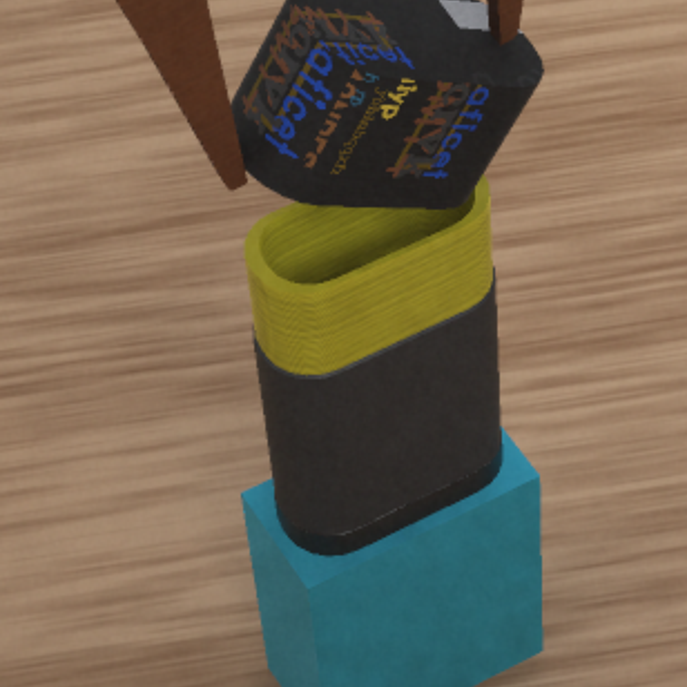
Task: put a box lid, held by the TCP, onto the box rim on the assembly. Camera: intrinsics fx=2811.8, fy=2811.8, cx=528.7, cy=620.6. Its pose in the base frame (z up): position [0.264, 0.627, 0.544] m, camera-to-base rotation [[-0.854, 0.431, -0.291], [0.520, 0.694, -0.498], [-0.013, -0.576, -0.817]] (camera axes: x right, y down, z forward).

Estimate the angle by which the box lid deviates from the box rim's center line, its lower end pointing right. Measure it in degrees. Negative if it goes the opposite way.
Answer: -30.3
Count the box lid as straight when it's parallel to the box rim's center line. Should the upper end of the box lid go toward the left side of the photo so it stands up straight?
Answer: Yes
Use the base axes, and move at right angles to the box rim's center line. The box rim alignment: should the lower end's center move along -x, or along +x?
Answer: -x
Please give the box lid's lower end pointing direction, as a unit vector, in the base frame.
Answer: [0.52, -0.07, -0.85]
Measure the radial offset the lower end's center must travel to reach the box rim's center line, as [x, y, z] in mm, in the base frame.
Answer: [-3.0, 0.3, 0.0]
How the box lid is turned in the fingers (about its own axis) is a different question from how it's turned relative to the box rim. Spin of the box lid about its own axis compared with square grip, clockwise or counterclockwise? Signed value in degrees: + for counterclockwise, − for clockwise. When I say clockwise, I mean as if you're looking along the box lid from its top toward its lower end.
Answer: -2.2
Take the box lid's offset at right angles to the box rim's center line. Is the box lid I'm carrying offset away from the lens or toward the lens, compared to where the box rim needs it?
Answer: It's offset toward the lens.
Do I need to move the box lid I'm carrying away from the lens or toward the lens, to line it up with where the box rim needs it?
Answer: I need to move it away from the lens.
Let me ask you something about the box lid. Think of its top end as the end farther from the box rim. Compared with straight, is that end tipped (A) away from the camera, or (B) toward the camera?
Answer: A
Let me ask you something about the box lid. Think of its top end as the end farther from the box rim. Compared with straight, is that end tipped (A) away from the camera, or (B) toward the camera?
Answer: A
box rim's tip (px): (367, 219)
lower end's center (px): (347, 158)
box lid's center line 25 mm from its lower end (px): (408, 54)
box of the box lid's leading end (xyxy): [220, 106, 468, 210]
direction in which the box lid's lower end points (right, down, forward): [-0.47, 0.66, 0.58]
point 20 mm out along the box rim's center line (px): (361, 144)
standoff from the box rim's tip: 17.7 mm
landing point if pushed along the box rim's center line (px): (353, 224)
